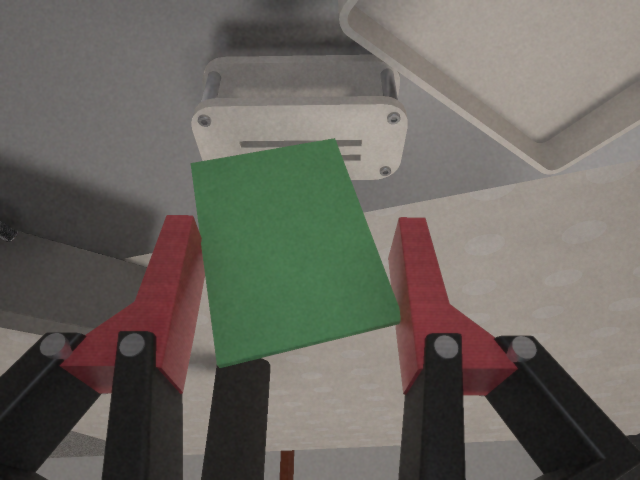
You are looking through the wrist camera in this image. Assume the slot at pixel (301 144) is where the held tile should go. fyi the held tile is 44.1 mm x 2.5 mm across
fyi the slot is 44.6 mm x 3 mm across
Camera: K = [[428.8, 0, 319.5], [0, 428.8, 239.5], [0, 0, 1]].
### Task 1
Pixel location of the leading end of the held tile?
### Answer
(264, 152)

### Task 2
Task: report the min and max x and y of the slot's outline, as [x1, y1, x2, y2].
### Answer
[239, 140, 362, 147]

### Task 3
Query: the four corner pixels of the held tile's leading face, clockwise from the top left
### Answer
(190, 162), (334, 137), (334, 143), (192, 168)

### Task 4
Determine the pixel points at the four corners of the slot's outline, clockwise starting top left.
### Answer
(239, 141), (362, 140), (361, 146), (241, 147)

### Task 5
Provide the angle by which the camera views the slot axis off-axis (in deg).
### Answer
43

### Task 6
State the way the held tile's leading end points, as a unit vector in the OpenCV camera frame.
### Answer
[-0.25, -0.82, 0.51]

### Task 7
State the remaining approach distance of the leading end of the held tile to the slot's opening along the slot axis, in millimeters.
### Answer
22.7 mm

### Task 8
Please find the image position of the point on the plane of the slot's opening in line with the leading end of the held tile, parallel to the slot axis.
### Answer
(269, 104)

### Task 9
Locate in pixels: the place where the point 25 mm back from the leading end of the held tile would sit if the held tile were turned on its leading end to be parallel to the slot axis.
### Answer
(258, 217)

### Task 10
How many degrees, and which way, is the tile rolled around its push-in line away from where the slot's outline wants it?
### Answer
2° clockwise.

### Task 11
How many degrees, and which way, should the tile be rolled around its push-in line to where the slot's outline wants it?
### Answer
2° counterclockwise.

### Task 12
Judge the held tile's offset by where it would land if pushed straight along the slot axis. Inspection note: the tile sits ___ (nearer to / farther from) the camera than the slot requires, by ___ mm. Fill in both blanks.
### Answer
Nearer to, 16.1 mm

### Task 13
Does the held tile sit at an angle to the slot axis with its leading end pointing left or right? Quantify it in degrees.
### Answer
15 degrees left

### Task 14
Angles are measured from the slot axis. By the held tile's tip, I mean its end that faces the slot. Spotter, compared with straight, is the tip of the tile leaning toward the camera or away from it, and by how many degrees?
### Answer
Toward the camera, 2°
